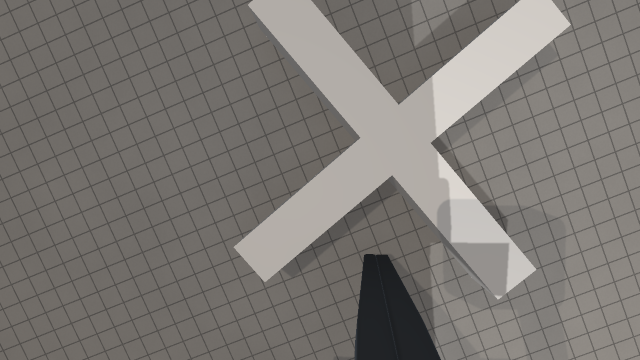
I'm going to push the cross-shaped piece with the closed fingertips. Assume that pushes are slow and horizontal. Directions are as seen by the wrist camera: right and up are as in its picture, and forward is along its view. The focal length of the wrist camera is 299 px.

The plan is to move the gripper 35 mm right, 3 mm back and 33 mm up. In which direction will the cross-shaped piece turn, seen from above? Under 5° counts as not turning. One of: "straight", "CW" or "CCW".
CCW

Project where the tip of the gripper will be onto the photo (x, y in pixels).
(452, 192)

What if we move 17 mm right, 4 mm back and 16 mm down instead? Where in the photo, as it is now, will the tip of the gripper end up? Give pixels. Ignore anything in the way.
(414, 299)
